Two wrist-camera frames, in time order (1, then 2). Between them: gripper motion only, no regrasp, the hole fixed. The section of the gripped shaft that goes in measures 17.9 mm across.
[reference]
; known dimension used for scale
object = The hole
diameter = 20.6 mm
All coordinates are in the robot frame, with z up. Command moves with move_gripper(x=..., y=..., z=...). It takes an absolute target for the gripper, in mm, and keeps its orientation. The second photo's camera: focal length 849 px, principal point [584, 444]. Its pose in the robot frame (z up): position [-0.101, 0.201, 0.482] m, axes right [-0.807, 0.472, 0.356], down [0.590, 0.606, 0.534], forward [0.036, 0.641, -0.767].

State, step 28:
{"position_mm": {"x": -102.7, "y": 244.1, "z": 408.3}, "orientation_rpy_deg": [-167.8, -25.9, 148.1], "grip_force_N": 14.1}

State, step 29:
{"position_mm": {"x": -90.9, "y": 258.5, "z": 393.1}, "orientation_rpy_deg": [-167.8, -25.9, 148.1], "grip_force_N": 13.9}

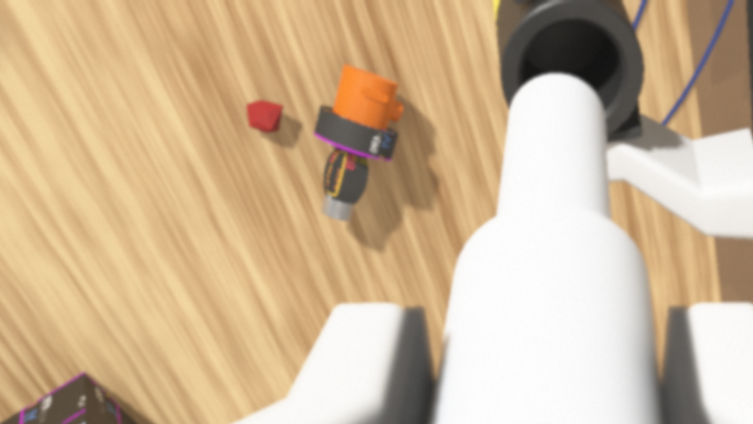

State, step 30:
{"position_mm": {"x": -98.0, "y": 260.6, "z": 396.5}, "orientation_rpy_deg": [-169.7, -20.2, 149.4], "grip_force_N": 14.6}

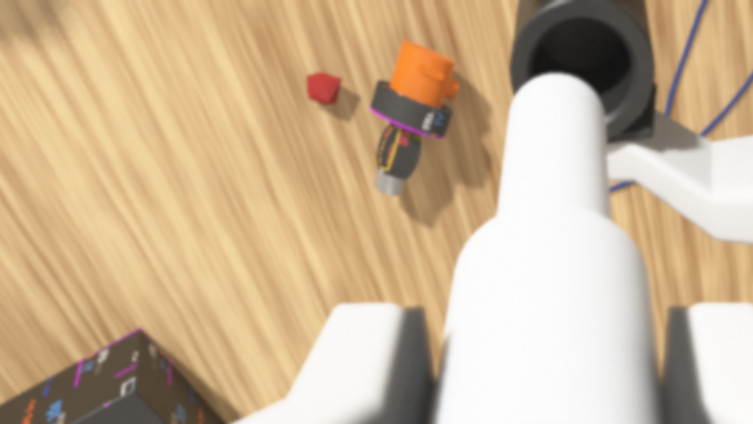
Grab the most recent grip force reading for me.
14.6 N
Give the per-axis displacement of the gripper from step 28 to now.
{"x": 4.7, "y": 16.5, "z": -11.8}
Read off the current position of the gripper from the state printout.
{"x": -98.0, "y": 260.6, "z": 396.5}
